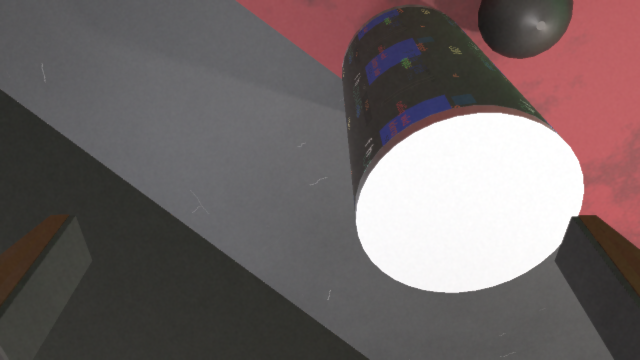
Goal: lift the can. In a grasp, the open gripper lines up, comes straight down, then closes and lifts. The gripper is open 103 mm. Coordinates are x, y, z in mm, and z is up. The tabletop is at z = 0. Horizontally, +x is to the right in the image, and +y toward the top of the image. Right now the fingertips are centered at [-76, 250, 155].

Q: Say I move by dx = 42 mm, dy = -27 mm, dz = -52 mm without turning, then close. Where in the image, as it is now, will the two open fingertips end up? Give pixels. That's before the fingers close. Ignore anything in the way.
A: [295, 198] and [596, 198]

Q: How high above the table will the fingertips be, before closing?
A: 102 mm

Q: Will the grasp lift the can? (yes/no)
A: yes
